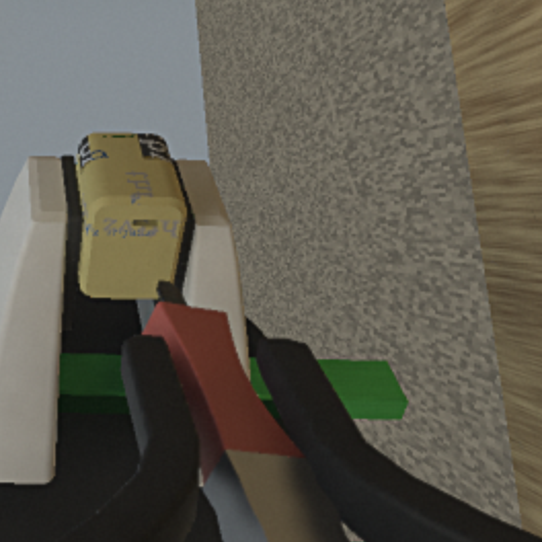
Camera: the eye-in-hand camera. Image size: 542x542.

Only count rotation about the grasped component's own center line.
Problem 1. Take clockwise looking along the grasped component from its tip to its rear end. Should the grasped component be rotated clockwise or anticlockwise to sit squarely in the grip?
Clockwise

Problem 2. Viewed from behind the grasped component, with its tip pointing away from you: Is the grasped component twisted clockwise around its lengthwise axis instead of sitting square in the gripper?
Yes
